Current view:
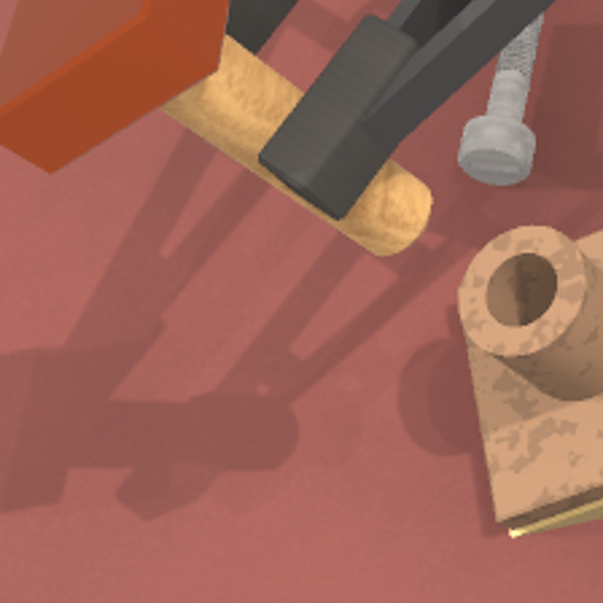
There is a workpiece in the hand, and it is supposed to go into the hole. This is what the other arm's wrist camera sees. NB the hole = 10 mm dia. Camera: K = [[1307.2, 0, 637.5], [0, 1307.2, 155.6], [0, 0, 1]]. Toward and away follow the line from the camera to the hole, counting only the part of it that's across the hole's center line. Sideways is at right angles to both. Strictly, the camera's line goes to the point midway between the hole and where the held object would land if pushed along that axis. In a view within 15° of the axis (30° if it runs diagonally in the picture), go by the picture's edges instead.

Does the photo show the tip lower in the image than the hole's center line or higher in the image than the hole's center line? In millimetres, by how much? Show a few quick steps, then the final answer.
Tip at [406, 223], hole at [521, 289]
Gap along the axis ≈ 26.7 mm
Pushed straight in, it lands at [512, 309]
Its miss has a component of 21.2 px toward the bottom of the picture
Scale that way ≈ 8.07 px/mm
Offset = 21.2 / 8.07 = 2.6 mm
Answer: Lower, 2.6 mm
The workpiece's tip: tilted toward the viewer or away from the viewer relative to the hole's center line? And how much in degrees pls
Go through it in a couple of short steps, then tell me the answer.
If it were straight, the workpiece would be seen about 39° from end-on
It's seen about 55° from end-on
Its rear end leans 55 - 39 = 16° away from the viewer, so its tip points toward the viewer
Answer: Toward, 16 deg
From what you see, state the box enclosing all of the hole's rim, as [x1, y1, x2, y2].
[485, 252, 557, 327]
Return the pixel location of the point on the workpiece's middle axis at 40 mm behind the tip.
[101, 5]
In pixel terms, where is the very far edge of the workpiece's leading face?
[392, 212]
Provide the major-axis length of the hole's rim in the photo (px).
80 px
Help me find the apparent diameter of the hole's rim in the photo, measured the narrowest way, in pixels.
65 px
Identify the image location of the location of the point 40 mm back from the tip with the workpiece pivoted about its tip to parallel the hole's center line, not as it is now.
[166, 30]
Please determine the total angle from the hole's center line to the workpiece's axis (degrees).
16 deg
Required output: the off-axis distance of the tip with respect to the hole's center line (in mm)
2.8 mm
